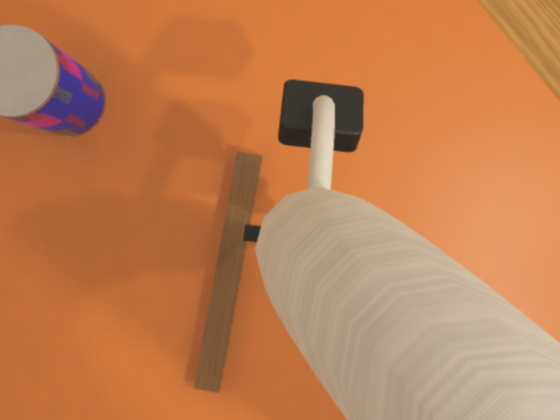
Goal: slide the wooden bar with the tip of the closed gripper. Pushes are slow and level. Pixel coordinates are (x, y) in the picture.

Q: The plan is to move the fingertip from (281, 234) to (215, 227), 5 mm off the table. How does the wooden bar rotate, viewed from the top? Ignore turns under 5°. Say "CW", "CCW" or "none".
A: CCW
